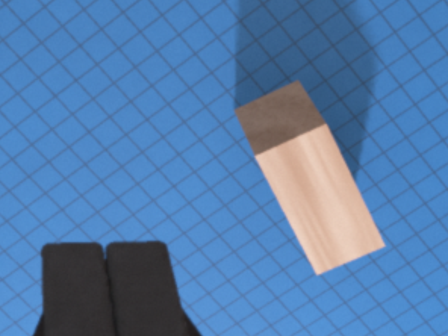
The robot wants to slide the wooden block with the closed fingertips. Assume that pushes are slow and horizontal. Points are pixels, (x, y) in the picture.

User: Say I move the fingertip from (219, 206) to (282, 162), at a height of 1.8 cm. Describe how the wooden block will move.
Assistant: It slides, and turns clockwise by about 35° (seen from above).
